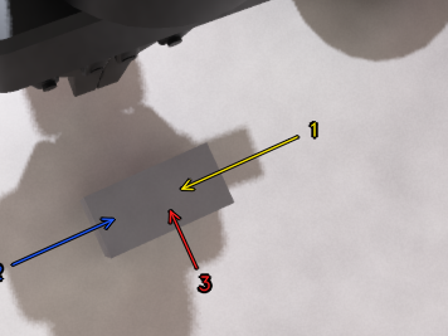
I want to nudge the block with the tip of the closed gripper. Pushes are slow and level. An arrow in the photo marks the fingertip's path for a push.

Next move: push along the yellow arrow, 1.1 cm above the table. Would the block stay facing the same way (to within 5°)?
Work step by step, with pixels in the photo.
The push goes from (297, 137) to (182, 188).
In the photo, it goes mostly left.
The center of mass is at (153, 201).
The push's line passes through the center of mass.
Pushing left, through the center of mass, slides it with almost no turn.
Answer: Yes
